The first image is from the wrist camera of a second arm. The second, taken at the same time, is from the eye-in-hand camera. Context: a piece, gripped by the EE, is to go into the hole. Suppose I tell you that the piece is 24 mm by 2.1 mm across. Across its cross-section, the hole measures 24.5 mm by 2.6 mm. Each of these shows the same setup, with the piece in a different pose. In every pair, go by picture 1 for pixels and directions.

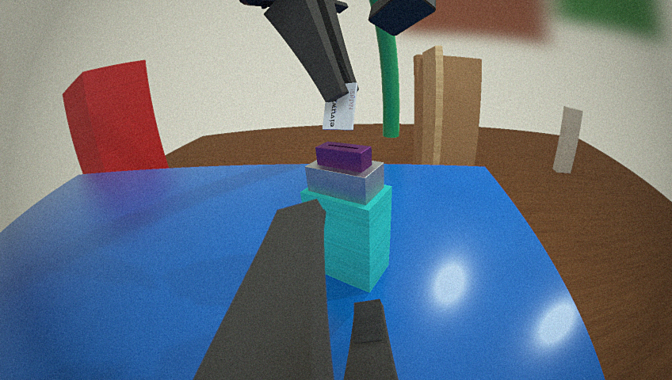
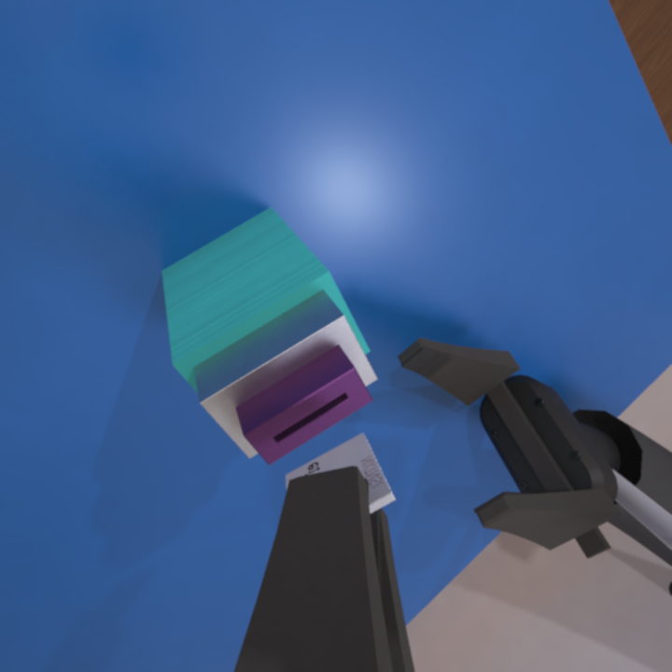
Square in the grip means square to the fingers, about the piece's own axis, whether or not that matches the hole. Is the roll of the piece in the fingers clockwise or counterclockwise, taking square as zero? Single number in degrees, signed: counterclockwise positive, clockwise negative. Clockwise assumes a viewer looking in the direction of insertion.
1
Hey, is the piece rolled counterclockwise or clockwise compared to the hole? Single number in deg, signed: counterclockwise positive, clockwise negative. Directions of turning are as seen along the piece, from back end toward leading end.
-2
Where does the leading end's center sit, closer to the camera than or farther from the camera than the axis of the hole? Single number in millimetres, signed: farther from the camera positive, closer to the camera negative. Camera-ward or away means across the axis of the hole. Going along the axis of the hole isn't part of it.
-1.9
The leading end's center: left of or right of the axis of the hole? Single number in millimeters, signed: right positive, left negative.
-2.9
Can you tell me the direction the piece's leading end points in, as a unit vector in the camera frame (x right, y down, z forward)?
[-0.10, 0.99, 0.13]

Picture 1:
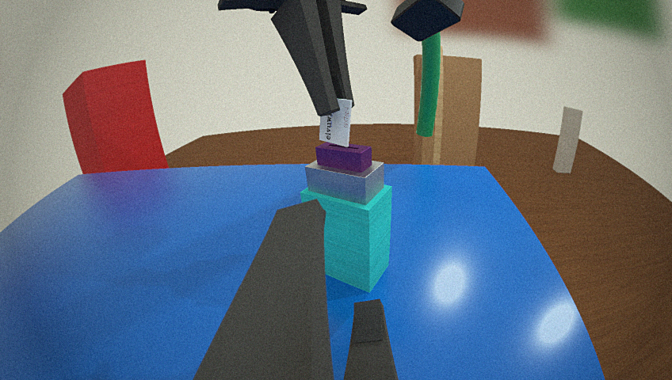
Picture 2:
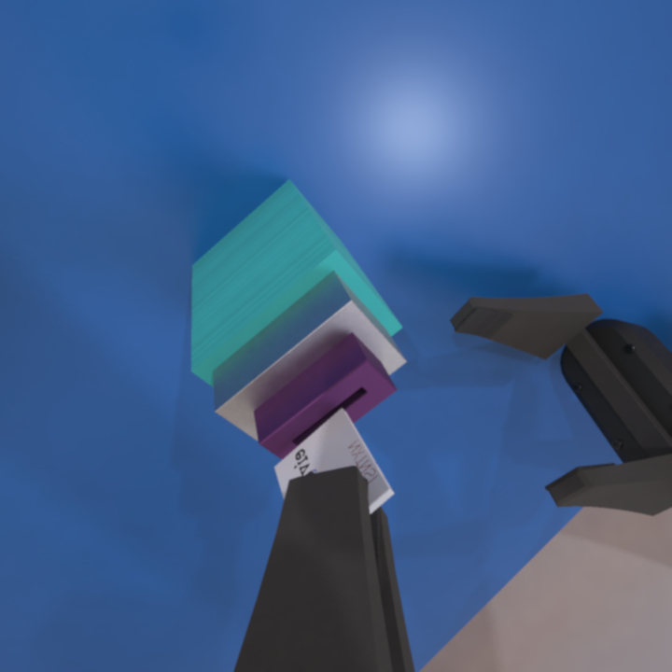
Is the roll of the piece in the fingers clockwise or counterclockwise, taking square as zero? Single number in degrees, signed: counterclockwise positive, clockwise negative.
14
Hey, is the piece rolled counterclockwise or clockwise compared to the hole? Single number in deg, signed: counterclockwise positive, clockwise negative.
-1
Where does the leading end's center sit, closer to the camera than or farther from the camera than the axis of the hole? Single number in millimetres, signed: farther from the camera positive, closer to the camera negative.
4.0
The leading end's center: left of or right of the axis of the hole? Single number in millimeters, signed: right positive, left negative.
-6.3
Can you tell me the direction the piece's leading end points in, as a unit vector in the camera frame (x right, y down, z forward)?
[-0.07, 0.88, 0.47]

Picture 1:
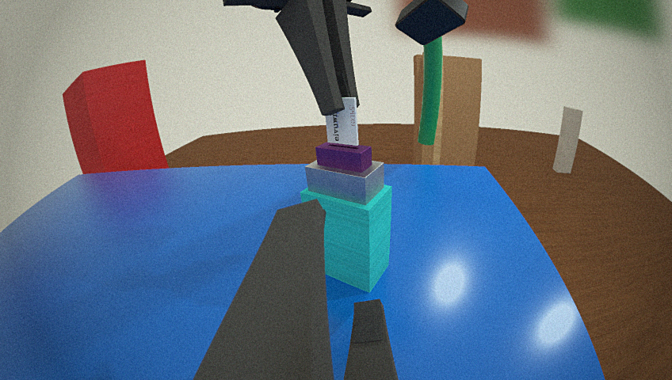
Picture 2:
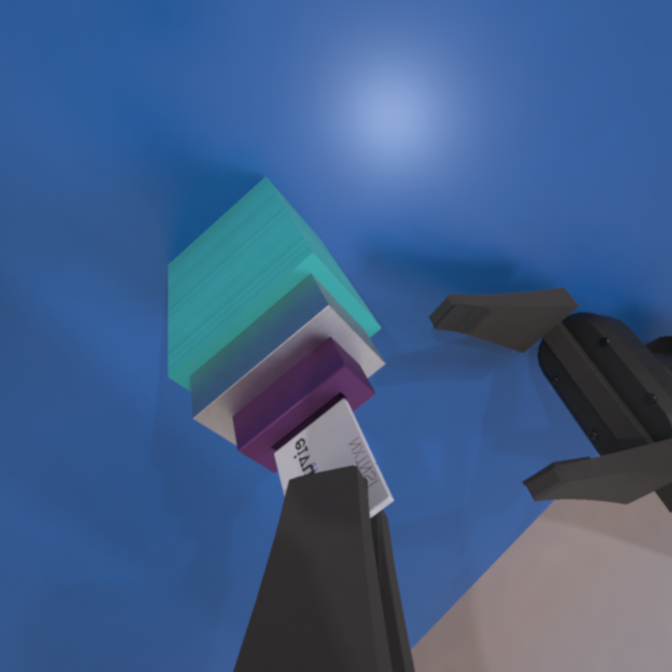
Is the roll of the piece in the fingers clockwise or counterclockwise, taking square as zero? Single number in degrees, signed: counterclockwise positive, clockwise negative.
15
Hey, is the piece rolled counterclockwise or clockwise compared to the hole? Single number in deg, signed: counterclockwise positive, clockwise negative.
0
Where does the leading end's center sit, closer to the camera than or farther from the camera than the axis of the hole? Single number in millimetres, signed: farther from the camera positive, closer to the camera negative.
-0.1
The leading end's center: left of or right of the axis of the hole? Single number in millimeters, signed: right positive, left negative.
0.2
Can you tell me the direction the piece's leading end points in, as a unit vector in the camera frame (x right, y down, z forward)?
[0.07, 0.89, 0.46]

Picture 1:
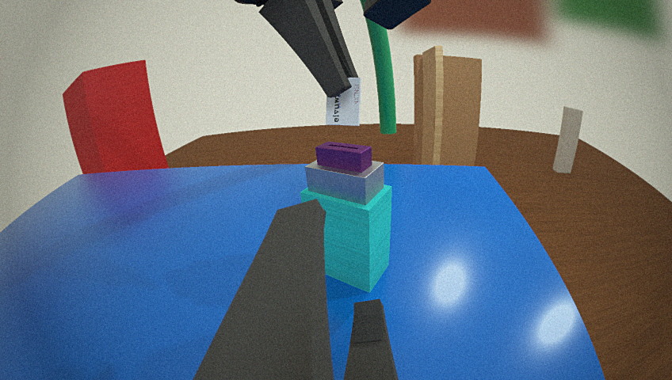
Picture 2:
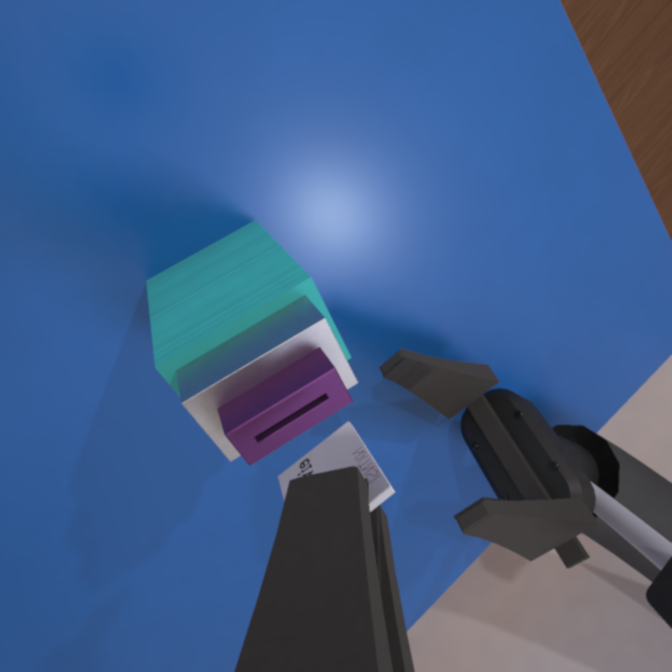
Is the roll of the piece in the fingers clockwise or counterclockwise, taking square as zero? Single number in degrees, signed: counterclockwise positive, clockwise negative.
8
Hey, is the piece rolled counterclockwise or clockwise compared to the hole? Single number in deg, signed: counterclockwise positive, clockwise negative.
8
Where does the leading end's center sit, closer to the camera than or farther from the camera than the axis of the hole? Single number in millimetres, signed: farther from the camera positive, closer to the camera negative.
-1.8
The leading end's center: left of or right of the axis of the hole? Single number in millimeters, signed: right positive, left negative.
0.7
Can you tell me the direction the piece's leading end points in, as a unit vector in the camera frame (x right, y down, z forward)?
[-0.04, 0.96, 0.27]

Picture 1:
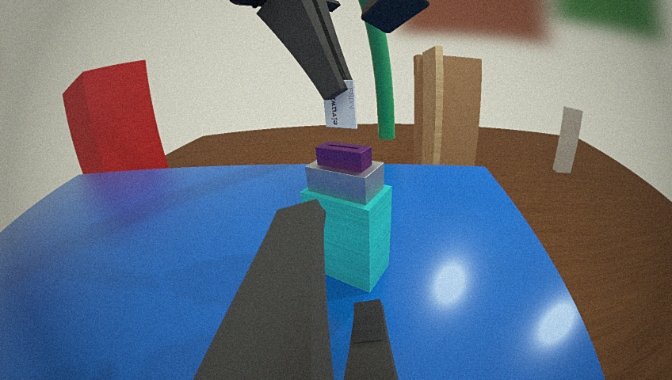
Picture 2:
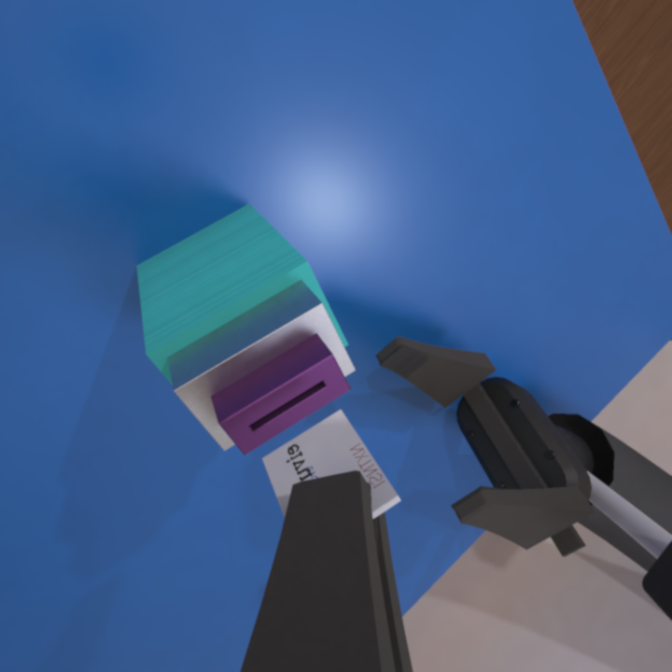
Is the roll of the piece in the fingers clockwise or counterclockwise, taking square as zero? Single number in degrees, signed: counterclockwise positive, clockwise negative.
0
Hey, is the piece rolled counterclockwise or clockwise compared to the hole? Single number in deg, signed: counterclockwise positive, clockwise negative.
0
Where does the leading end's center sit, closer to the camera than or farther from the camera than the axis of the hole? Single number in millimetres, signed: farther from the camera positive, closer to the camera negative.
0.0
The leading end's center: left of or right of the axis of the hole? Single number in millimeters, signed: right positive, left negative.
0.0
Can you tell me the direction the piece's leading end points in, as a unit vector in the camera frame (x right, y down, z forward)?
[0.07, 0.89, 0.46]
